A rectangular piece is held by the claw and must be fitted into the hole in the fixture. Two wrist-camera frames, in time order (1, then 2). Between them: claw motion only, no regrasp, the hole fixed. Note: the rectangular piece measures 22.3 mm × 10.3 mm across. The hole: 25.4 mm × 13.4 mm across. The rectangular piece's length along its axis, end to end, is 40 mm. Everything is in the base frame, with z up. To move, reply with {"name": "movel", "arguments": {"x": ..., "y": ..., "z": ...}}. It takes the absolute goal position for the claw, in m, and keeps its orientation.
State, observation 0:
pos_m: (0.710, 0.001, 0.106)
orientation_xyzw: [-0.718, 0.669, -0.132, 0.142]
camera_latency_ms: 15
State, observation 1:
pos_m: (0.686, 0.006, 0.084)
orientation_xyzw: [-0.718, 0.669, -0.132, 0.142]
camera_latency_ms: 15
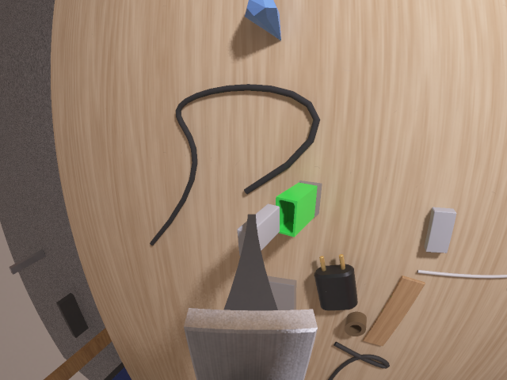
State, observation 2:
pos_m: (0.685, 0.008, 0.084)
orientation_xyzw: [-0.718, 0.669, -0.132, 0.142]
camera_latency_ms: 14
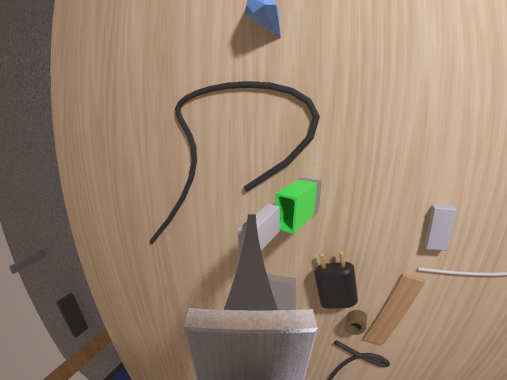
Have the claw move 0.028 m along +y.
{"name": "movel", "arguments": {"x": 0.685, "y": 0.036, "z": 0.084}}
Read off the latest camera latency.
14 ms
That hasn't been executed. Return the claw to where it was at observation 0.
{"name": "movel", "arguments": {"x": 0.710, "y": 0.001, "z": 0.106}}
